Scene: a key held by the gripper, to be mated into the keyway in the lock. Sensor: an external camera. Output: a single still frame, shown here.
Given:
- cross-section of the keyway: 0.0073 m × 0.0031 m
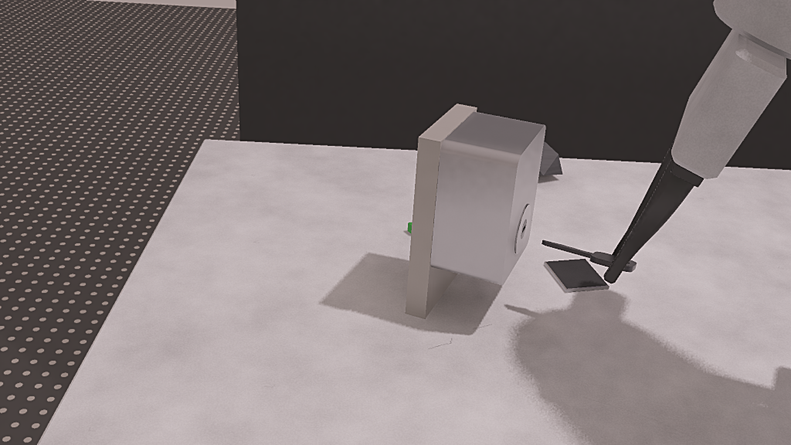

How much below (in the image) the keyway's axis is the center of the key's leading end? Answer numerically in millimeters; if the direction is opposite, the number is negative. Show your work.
Tip at (542,241), keyway at (523,229)
Gap along the axis ≈ 11.6 mm
Pushed straight in, it lands at (524,237)
Its miss has a component of 8.3 px toward the bottom of the picture
Scale that way ≈ 1.62 px/mm
Offset = 8.3 / 1.62 = 5.1 mm
So: 5.1
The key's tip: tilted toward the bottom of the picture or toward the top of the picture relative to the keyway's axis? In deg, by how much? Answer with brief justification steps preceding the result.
Tip at (542,241)
50 mm back along its center line: (622,264)
If it were straight, that would be at (623,261)
The difference has a component of 3.2 px toward the bottom of the picture
At about 1.67 px/mm, that's 3.2 / 1.67 = 1.9 mm
Its back end leans asin(1.9 / 50) = 2° that way, so its tip points toward the top of the picture
So: up, 2°
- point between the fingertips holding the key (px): (612,268)
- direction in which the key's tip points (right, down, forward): [-0.89, -0.26, 0.38]
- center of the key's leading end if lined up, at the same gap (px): (542,233)
